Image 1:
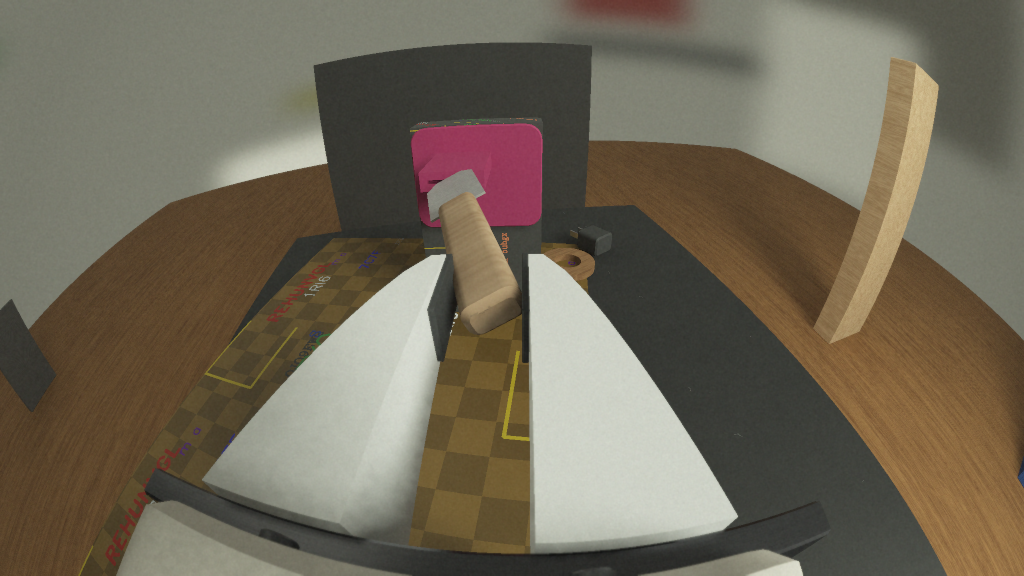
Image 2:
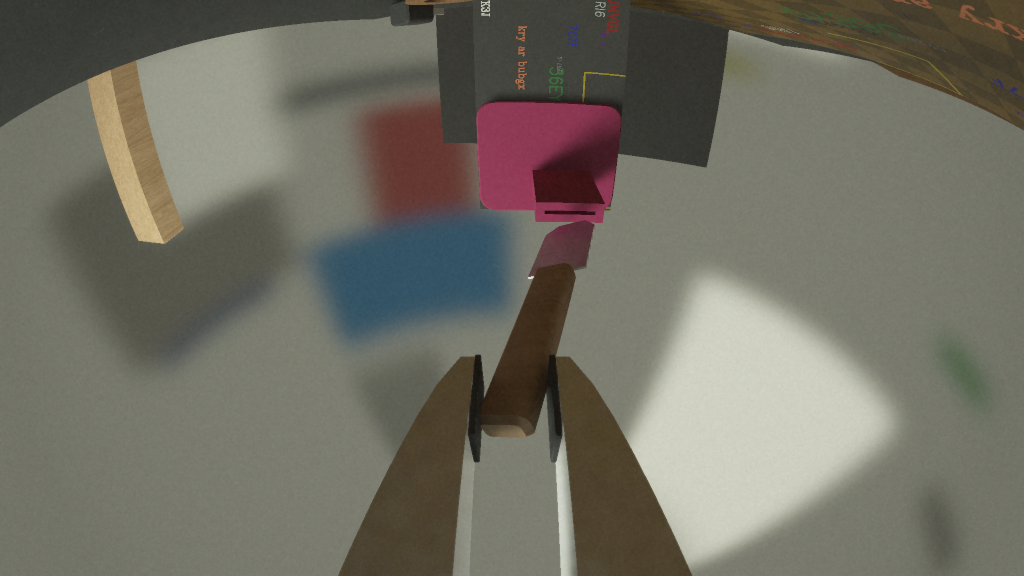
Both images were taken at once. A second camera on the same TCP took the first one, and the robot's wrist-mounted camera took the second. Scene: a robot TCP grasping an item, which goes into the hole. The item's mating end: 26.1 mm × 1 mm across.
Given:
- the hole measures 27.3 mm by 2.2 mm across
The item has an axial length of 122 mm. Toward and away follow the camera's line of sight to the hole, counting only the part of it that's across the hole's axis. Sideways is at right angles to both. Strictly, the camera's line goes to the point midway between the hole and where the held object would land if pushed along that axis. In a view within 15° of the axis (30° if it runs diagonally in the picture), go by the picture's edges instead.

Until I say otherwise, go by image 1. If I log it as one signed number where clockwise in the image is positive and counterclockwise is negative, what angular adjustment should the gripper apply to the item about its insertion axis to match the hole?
24°

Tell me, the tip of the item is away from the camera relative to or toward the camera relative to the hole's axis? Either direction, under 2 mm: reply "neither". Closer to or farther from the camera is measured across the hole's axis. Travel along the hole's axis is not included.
toward

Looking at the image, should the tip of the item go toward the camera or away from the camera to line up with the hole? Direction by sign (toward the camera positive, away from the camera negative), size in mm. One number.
-2.7

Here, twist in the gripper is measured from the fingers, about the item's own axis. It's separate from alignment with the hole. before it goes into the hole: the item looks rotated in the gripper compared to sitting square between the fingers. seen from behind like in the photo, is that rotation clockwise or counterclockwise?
counterclockwise

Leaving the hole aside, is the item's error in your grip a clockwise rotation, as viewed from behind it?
No
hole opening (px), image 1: [451, 181]
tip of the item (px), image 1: [448, 177]
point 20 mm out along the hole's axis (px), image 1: [444, 192]
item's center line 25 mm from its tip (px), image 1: [452, 192]
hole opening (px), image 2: [570, 212]
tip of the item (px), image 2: [572, 223]
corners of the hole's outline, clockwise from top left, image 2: [544, 210], [595, 211], [595, 215], [544, 214]
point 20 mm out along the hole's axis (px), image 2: [575, 231]
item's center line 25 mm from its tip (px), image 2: [564, 247]
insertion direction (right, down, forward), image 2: [0.00, -0.62, 0.78]
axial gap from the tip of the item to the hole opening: 5.4 mm
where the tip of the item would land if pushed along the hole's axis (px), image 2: [570, 218]
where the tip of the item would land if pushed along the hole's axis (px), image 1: [450, 175]

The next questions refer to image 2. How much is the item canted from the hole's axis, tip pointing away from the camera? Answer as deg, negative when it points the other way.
5

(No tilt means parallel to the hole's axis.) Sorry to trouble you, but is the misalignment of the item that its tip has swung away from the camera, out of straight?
Yes
